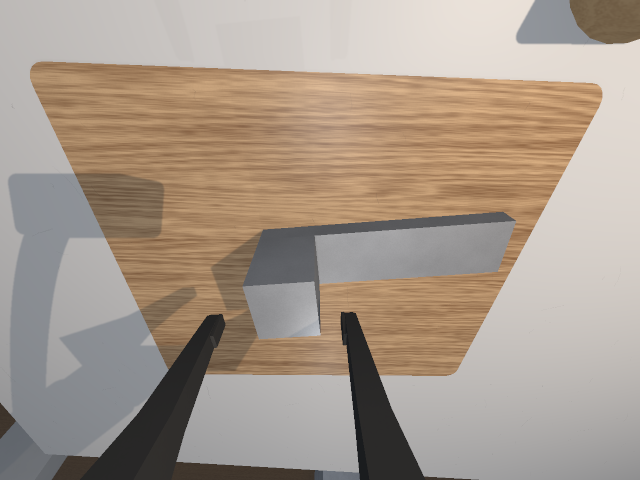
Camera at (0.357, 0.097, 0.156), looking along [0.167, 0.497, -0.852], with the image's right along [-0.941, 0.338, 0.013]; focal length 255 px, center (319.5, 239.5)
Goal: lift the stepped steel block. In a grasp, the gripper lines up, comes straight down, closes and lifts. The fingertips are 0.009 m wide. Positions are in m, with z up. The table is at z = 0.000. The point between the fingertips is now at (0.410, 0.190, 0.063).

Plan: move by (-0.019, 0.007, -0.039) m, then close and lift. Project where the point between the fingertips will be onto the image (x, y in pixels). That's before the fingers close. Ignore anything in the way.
(320, 271)

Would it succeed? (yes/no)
no
